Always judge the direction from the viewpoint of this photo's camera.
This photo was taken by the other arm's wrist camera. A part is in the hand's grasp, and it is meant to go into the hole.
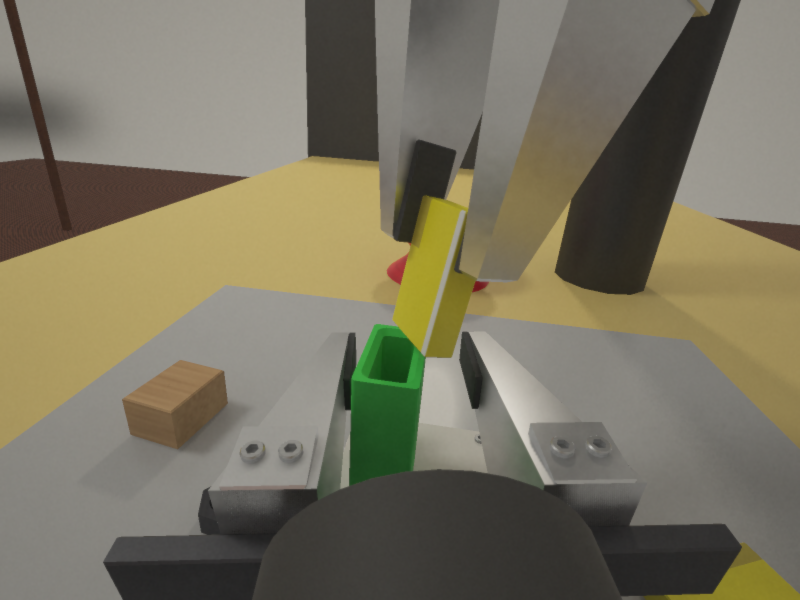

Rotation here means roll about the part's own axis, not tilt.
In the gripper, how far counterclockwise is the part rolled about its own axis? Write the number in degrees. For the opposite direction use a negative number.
-12
